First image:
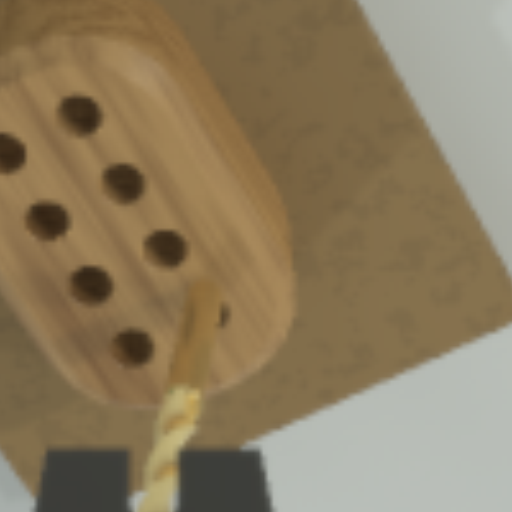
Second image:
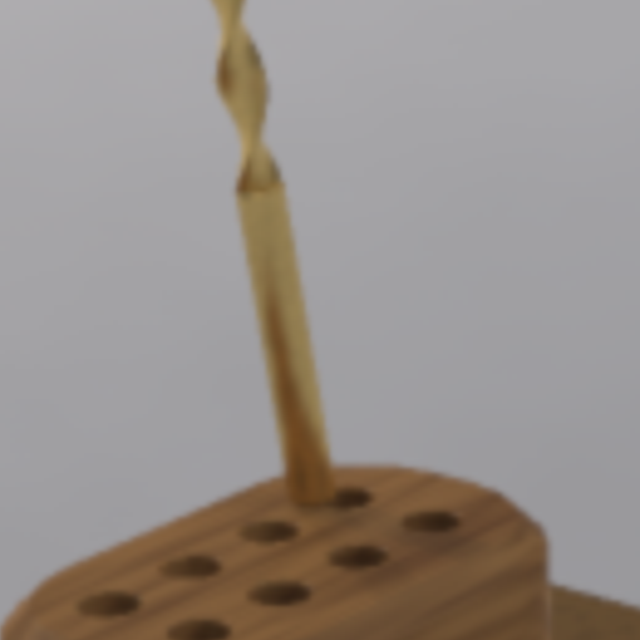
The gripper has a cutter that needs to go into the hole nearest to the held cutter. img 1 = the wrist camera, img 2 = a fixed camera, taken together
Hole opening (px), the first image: [205, 314]
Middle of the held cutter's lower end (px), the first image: [205, 295]
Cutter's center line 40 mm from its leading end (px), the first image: [162, 494]
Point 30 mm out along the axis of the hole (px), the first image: [213, 510]
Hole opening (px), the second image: [344, 497]
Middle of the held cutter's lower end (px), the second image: [313, 497]
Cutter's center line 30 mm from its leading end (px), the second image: [245, 104]
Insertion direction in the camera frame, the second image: [0.01, 0.96, 0.28]
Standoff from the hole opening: 0.4 mm
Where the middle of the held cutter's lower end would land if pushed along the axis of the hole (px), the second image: [313, 502]
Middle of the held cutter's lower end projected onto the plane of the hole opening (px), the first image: [205, 293]

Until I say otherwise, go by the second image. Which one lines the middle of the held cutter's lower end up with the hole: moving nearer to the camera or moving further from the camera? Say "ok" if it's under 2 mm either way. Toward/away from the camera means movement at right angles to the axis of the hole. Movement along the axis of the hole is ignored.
ok

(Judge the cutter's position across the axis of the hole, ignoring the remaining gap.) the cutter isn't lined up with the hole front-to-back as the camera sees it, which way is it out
forward, toward the camera

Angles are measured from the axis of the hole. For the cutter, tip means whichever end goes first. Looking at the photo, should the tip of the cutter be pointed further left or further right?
It should be pointed further left.

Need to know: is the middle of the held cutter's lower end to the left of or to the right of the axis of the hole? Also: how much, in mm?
Left, 2.1 mm

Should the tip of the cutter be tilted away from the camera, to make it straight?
No
